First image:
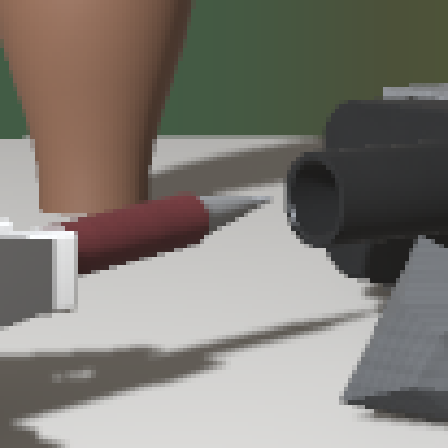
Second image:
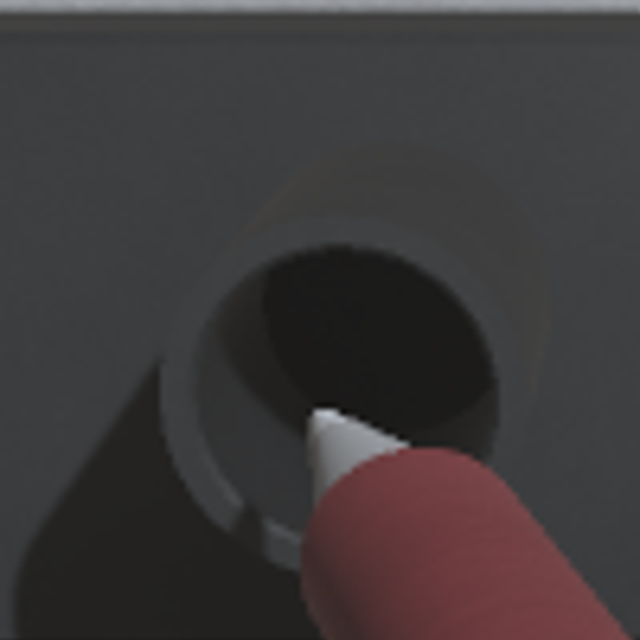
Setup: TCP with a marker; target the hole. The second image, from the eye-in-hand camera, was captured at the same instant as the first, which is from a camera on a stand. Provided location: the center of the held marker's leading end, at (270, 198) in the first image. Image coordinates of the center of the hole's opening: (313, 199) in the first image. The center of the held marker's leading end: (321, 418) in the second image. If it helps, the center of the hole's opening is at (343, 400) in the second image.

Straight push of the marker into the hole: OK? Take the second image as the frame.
Not yet. Tilt the marker's back end 15° left and 4° up in the image, pivoting on its leading end. Then guide it straight in.
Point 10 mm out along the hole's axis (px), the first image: (278, 203)
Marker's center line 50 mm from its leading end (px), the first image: (121, 236)
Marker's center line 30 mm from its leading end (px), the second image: (422, 569)
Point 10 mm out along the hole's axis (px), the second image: (327, 433)
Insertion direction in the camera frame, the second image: [-0.01, -0.31, 0.95]
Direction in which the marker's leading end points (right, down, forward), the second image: [-0.28, -0.36, 0.89]
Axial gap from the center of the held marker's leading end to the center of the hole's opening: 12.0 mm
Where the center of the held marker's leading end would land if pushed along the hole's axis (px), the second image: (342, 379)
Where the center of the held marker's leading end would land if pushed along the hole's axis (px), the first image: (313, 194)
